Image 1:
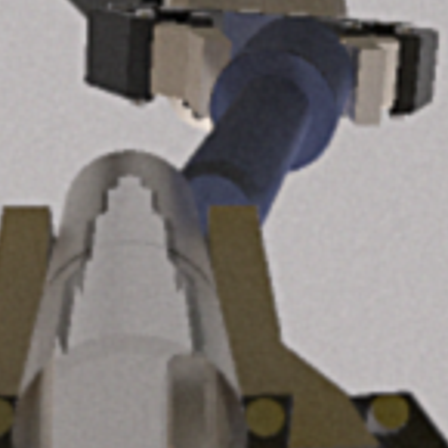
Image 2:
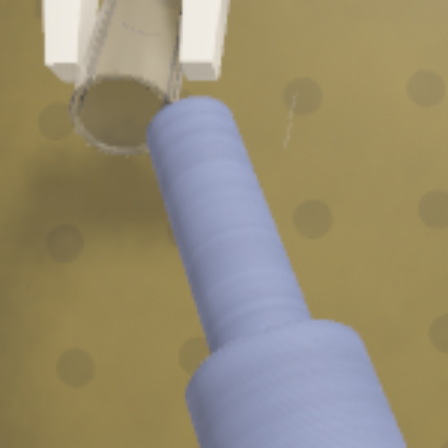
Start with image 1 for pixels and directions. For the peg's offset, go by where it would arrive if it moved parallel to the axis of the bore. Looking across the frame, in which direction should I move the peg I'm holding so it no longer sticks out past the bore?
To the left.
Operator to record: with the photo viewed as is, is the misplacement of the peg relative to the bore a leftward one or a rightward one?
Rightward
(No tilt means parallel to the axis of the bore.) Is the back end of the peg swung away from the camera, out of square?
No
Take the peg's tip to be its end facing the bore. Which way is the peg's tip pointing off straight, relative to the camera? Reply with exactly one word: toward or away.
away
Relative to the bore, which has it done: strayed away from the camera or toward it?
away
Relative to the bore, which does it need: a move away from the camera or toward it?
toward
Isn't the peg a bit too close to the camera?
No
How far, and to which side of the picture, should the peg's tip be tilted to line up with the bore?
19° to the right
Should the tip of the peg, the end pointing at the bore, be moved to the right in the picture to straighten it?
Yes
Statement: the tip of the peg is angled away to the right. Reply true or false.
false
